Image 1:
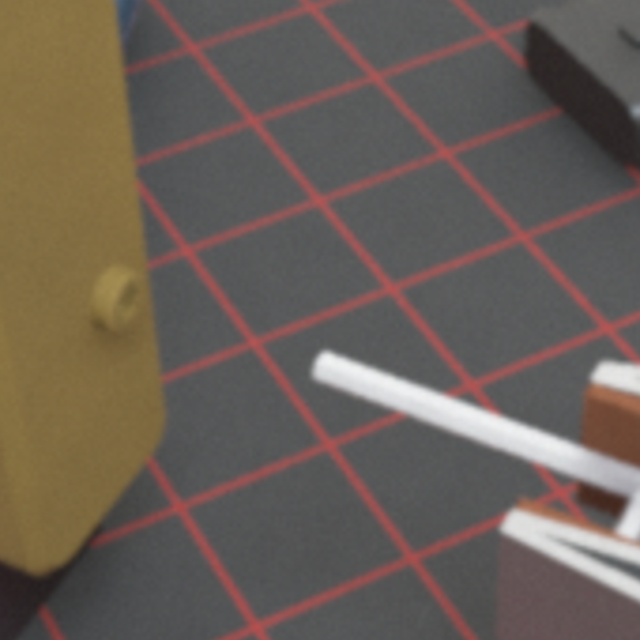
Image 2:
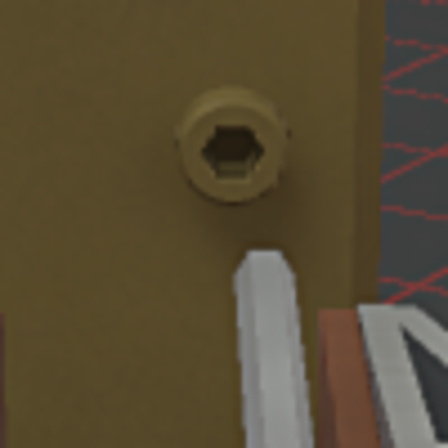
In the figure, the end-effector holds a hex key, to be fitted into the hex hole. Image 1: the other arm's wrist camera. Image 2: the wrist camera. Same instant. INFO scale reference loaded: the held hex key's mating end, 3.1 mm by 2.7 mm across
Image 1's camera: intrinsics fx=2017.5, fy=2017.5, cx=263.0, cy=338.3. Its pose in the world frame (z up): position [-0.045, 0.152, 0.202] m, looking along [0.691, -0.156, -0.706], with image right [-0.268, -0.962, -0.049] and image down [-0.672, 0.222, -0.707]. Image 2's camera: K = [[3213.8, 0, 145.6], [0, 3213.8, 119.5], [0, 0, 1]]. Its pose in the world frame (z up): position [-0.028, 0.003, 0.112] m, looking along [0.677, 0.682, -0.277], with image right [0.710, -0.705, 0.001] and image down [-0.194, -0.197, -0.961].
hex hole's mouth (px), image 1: (128, 303)
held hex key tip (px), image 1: (319, 366)
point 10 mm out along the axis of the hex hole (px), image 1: (210, 334)
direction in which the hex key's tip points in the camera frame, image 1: [-0.87, -0.33, 0.37]
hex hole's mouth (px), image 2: (232, 153)
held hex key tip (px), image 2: (263, 274)
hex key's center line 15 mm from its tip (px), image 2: (273, 375)
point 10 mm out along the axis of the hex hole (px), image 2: (237, 203)
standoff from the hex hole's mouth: 22 mm
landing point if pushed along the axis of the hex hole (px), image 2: (252, 156)
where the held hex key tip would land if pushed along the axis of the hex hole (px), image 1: (134, 298)

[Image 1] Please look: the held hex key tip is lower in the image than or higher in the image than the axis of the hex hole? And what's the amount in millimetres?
1 mm higher

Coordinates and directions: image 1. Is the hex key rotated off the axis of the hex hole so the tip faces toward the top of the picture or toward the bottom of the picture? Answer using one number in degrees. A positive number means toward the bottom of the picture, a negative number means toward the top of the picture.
0

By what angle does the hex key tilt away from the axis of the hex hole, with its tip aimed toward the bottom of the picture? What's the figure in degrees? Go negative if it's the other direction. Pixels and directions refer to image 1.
0

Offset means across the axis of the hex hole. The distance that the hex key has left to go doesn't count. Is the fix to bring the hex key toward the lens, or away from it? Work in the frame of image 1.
Toward the lens, 1 mm.

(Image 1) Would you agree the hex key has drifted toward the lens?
No
